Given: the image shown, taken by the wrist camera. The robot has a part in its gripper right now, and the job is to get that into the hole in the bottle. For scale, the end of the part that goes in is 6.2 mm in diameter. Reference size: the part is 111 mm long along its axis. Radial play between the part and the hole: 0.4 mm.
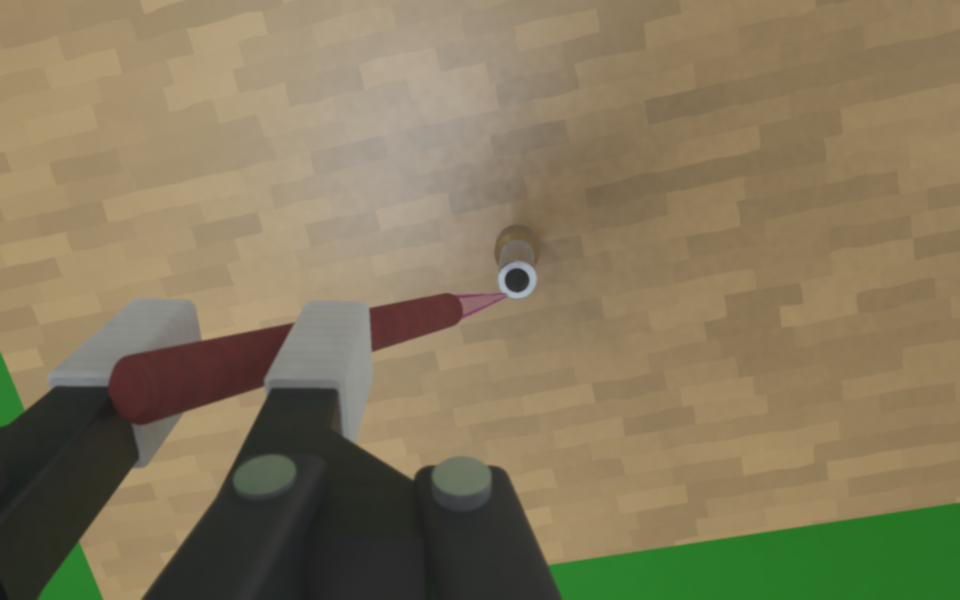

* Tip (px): (505, 295)
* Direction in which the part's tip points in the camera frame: [0.37, -0.09, 0.92]
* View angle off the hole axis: 13°

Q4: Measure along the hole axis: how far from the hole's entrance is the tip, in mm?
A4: Hard to tell when looking along the axis: probably 0 to 13 mm. A side view would help.
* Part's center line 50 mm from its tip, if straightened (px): (501, 359)
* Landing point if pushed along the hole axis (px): (506, 286)

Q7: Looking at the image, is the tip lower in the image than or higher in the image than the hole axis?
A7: Lower

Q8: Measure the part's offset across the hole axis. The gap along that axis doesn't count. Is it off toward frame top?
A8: No

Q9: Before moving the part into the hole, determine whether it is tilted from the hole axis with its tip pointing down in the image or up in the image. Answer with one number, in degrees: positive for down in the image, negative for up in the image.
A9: +8

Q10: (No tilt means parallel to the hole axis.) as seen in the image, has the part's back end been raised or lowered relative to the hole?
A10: it's been raised.
